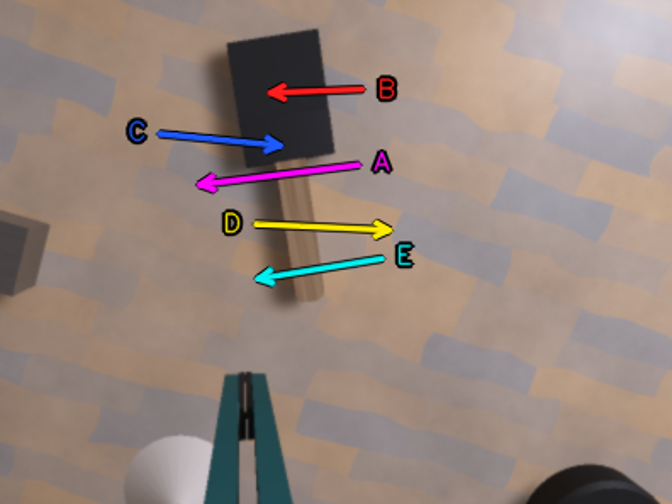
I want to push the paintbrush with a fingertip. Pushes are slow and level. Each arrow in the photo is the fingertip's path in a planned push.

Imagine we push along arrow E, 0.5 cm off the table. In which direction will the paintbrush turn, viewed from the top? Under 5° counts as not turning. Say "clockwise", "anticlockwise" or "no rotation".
clockwise
